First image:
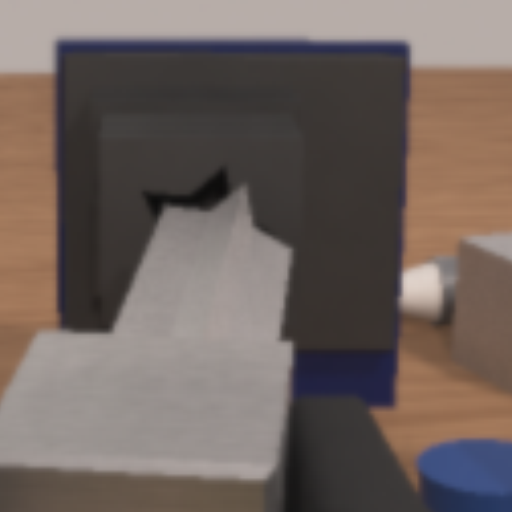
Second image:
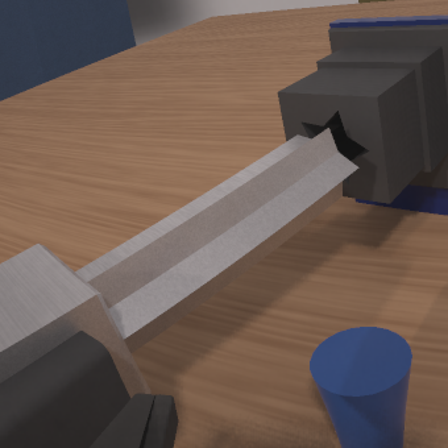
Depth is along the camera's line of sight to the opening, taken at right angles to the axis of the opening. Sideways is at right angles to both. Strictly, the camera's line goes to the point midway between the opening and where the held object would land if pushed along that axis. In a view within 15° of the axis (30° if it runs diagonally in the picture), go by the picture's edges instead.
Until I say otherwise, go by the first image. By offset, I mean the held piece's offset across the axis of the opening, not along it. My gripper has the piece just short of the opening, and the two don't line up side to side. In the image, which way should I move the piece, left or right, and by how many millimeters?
Left, 2.9 mm
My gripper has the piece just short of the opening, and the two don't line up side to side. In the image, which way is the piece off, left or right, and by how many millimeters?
Right, 2.9 mm
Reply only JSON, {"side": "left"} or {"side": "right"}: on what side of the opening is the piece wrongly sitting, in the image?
{"side": "right"}
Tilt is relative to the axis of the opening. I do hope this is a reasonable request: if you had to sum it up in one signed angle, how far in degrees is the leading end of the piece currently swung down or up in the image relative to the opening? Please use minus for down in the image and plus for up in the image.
+4°
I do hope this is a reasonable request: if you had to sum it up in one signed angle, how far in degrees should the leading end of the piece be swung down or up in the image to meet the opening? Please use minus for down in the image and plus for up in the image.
-4°
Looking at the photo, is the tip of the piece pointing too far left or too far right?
It's pointing too far right.
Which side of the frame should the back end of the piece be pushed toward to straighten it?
Right
